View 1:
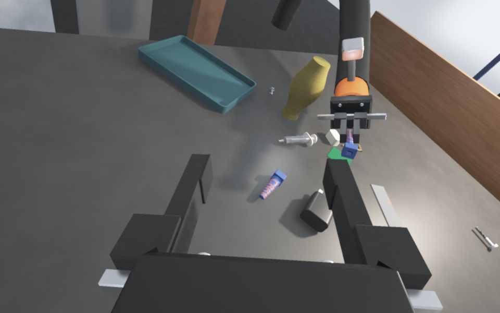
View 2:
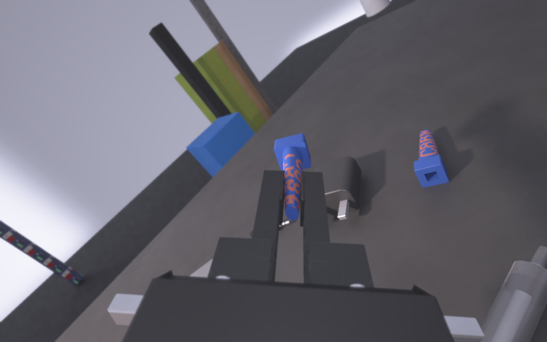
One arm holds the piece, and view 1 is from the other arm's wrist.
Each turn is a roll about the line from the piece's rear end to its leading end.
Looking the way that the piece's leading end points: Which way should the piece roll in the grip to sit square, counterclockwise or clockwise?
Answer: clockwise
